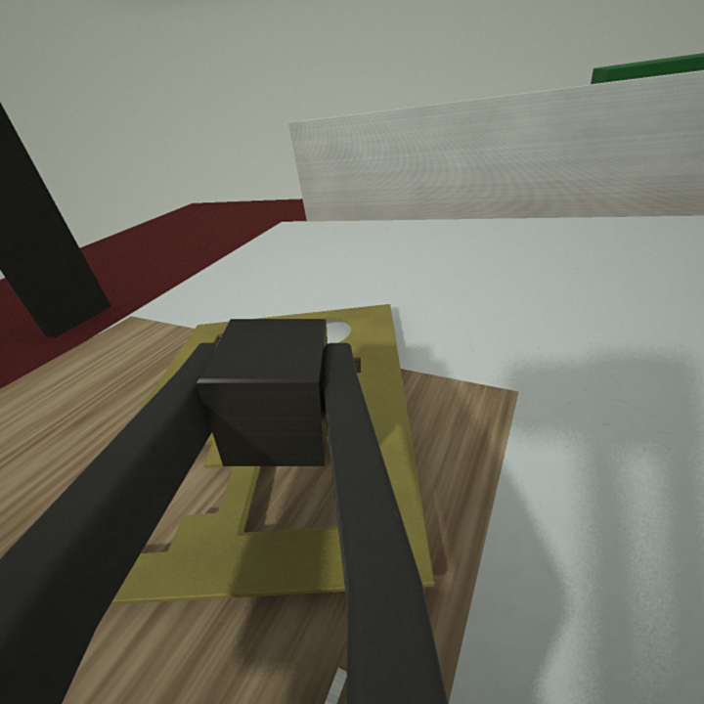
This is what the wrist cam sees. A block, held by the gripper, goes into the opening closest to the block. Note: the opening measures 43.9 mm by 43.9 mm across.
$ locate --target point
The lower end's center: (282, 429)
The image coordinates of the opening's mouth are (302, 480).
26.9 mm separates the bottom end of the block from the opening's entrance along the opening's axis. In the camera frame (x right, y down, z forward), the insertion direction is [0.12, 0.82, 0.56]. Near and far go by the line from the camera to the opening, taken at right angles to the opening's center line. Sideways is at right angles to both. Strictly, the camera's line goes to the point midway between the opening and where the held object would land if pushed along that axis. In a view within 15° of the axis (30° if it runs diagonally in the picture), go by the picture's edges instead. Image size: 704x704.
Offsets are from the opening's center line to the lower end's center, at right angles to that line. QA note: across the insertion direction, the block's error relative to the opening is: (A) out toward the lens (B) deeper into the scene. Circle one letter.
B
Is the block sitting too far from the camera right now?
Yes
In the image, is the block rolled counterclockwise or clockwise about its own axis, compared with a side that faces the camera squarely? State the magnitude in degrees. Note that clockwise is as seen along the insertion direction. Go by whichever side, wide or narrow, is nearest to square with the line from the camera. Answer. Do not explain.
clockwise, 16°
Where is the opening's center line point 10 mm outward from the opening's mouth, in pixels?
(298, 465)
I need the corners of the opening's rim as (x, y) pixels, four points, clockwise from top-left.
(264, 446), (352, 438), (351, 523), (242, 530)
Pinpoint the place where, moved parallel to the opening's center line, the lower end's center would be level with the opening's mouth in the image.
(295, 471)
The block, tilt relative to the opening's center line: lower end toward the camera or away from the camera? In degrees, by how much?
away, 4°
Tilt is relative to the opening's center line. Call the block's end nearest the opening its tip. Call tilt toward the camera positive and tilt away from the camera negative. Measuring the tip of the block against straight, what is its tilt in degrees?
-4°
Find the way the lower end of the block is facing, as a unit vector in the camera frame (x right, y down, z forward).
[0.00, 0.81, 0.58]
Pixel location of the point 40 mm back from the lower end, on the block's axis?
(269, 351)
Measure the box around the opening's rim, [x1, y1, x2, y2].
[242, 438, 352, 530]
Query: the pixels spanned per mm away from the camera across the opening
1.8
